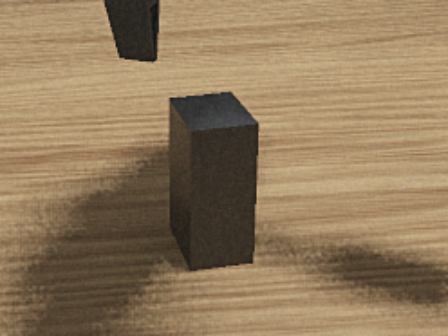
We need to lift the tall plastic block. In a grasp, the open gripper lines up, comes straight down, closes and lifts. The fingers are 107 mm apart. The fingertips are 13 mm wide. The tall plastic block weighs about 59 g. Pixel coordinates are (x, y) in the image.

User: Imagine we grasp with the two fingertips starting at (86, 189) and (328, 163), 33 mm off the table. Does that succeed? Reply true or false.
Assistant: true
